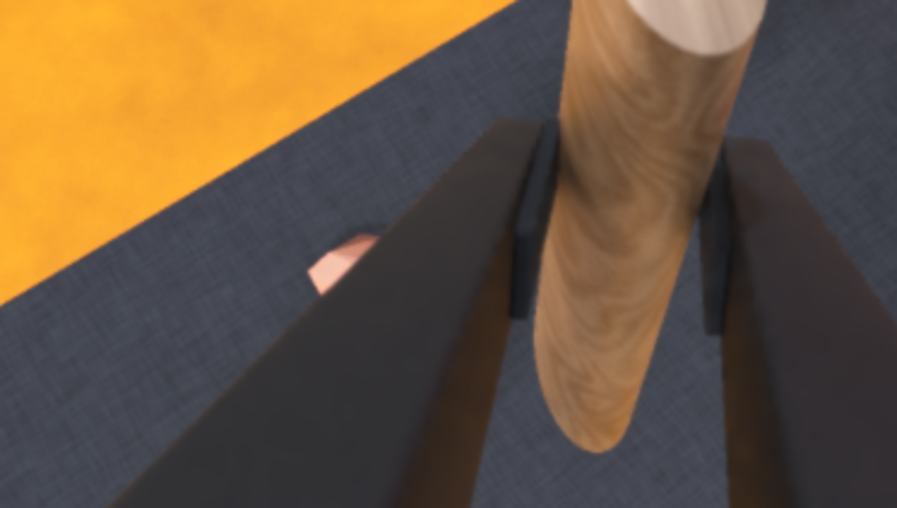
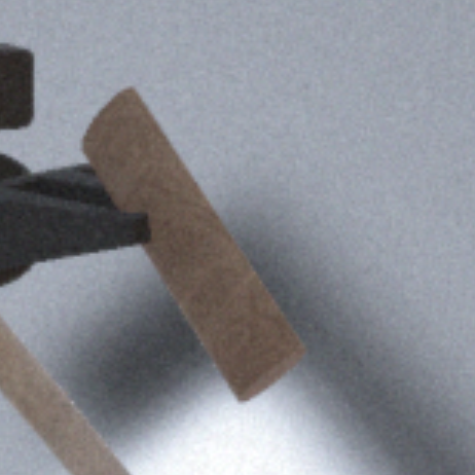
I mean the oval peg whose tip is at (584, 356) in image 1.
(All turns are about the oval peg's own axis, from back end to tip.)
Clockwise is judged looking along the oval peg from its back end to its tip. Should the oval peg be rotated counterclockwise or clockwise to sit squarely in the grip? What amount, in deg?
clockwise, 15°
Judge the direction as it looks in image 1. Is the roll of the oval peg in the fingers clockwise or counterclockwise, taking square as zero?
counterclockwise
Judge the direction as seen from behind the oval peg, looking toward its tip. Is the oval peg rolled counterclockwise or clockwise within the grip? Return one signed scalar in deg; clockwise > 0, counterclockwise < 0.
-15
